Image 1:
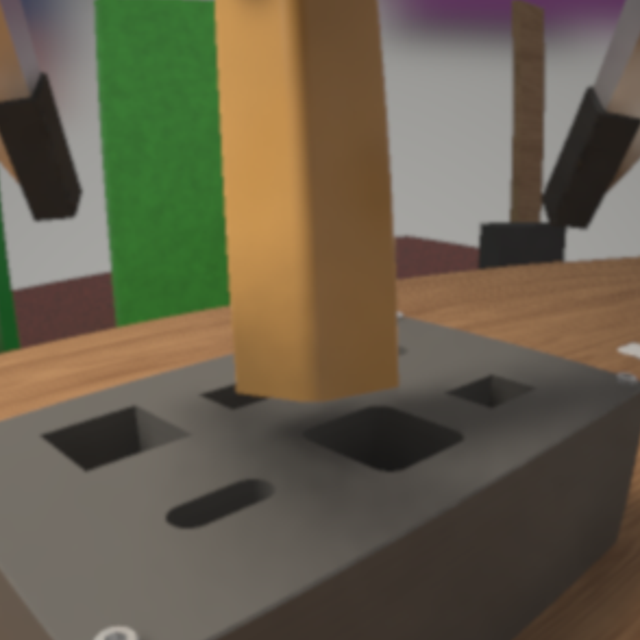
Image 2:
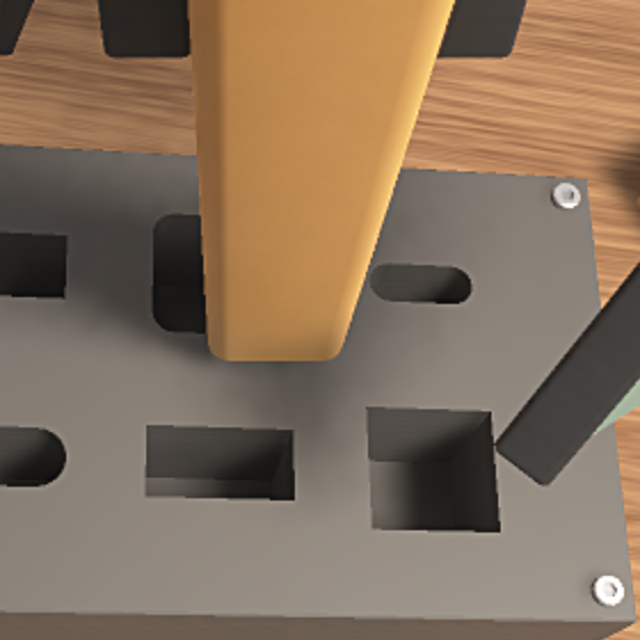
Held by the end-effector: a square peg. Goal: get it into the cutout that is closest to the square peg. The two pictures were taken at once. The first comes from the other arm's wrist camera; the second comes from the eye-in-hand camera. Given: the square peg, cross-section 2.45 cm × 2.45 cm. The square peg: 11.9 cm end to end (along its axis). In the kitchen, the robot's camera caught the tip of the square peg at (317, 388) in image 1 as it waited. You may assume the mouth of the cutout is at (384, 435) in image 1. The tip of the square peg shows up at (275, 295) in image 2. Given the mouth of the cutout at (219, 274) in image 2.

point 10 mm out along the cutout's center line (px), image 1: (385, 387)
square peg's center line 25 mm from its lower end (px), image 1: (311, 258)
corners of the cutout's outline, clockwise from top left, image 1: (293, 434), (378, 402), (472, 436), (390, 476)
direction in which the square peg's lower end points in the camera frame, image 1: [0.05, 0.96, 0.28]
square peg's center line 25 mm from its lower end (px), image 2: (281, 241)
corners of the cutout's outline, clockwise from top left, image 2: (153, 212), (283, 219), (286, 336), (152, 331)
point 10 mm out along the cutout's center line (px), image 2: (224, 246)
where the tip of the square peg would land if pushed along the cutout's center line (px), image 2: (267, 320)
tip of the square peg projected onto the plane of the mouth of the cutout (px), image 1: (317, 433)

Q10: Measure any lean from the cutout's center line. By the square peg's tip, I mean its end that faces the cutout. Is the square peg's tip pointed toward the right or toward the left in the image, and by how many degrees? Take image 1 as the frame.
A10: Toward the right, 3°

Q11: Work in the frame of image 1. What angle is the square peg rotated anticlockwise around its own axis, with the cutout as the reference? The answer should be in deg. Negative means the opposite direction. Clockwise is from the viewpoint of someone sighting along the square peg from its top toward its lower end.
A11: 0

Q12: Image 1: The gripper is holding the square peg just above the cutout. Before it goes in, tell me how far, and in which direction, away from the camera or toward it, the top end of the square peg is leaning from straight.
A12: 11 degrees, away from the camera

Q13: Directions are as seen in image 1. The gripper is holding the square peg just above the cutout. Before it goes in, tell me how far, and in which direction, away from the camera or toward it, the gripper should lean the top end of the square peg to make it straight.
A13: 11 degrees, toward the camera
